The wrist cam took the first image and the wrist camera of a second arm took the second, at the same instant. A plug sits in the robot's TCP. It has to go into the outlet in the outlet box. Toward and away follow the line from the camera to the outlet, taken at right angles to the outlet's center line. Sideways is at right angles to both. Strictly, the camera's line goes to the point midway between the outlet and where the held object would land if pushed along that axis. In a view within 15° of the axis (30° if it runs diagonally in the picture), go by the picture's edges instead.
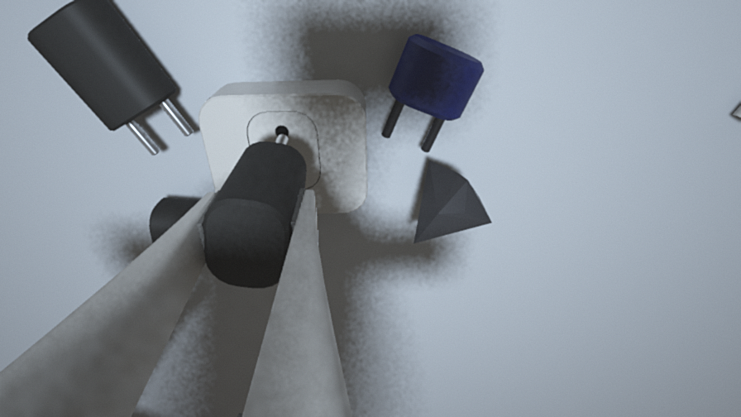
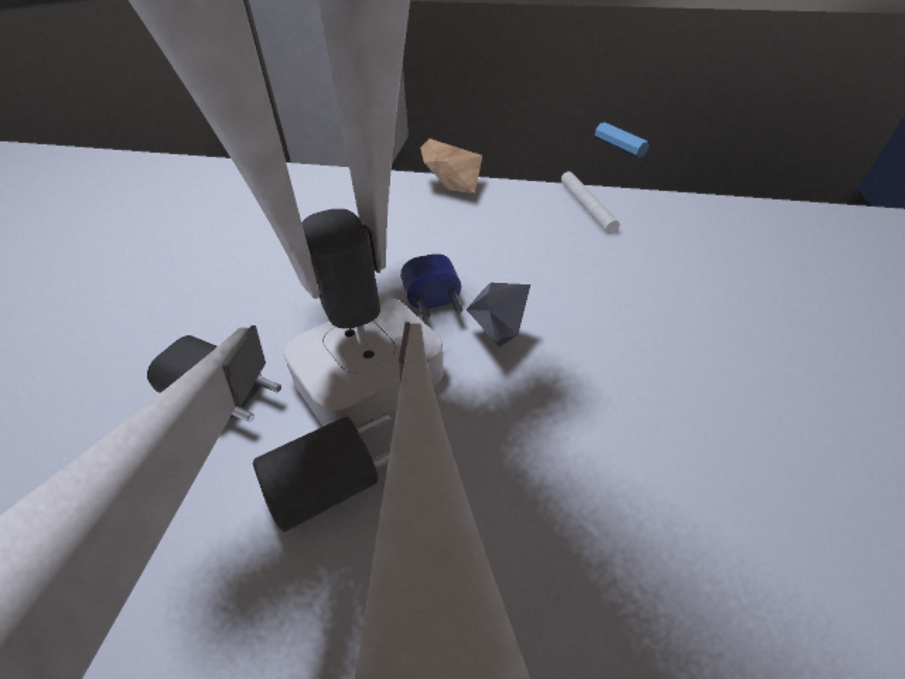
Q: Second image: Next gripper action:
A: Turn the plug 10° counterclockwise, as seen from its back end. Then push it straight in.

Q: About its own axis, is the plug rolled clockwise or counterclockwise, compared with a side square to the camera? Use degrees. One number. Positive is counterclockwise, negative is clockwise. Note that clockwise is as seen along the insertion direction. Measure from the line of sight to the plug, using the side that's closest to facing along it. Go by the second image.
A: 11

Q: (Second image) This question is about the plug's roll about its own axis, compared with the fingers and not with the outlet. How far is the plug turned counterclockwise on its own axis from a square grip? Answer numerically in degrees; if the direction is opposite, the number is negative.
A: -10
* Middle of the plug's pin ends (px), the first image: [281, 160]
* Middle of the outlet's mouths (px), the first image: [284, 153]
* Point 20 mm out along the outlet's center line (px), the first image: [276, 174]
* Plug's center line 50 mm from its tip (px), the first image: [253, 230]
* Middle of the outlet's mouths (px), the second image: [358, 343]
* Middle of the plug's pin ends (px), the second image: [356, 332]
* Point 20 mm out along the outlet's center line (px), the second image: [352, 314]
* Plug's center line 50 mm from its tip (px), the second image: [337, 247]
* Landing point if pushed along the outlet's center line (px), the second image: [358, 343]
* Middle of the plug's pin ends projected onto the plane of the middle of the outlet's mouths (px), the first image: [284, 153]

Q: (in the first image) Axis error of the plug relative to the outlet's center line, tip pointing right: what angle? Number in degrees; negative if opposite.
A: 0
